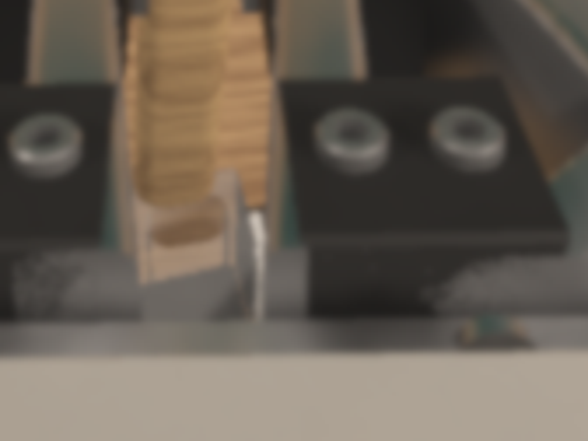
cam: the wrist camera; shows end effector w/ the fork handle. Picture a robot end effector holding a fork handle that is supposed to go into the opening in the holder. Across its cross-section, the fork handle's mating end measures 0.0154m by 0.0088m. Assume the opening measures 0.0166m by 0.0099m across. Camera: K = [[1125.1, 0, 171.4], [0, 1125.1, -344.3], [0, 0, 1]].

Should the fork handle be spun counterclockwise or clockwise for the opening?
Counterclockwise
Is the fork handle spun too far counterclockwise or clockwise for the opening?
Clockwise
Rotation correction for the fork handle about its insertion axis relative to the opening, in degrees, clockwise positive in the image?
-4
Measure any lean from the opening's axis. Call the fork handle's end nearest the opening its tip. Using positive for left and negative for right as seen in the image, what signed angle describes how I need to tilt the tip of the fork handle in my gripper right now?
-3°
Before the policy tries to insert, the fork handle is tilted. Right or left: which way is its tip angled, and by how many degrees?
Left, 3 degrees
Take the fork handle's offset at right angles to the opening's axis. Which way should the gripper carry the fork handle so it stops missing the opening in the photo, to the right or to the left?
It should carry it to the right.
